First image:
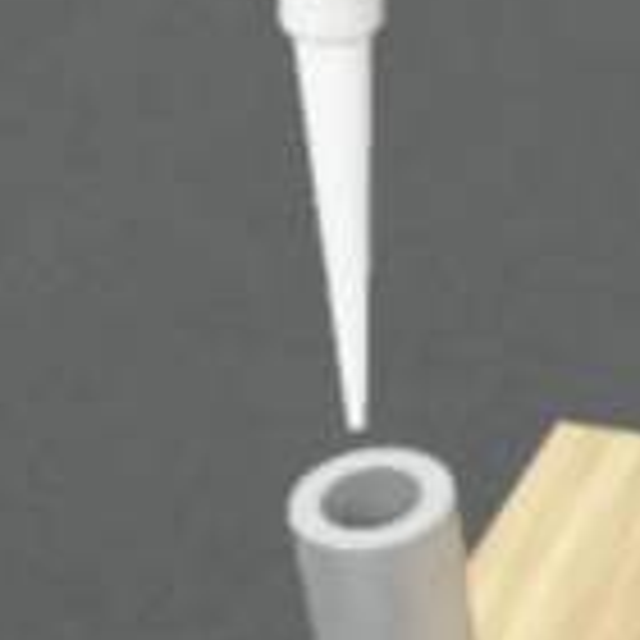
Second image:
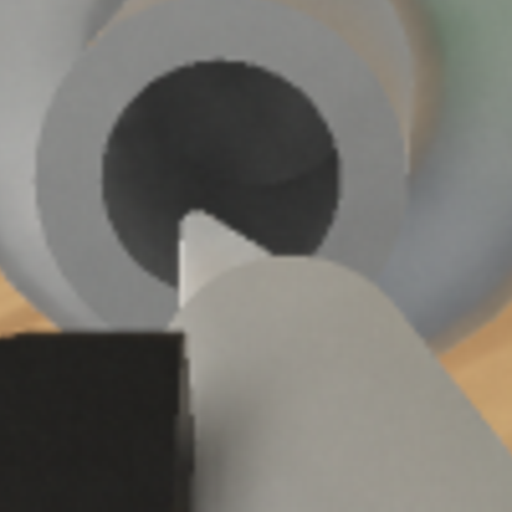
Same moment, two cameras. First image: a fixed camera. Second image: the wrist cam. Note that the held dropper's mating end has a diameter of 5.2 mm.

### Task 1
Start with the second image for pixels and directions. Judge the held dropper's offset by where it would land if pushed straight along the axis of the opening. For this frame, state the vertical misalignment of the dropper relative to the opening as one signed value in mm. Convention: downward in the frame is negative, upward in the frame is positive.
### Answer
-0.7 mm
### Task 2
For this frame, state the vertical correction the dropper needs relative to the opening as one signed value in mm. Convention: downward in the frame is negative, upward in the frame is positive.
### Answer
+0.7 mm
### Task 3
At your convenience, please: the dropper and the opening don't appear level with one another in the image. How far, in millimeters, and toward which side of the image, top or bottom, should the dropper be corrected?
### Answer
Toward the top, 0.7 mm
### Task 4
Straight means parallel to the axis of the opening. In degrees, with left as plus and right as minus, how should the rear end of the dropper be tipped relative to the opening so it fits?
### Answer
+7°
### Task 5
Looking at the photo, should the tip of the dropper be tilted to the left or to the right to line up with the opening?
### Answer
To the right.
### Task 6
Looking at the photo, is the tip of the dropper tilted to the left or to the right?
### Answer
To the left.
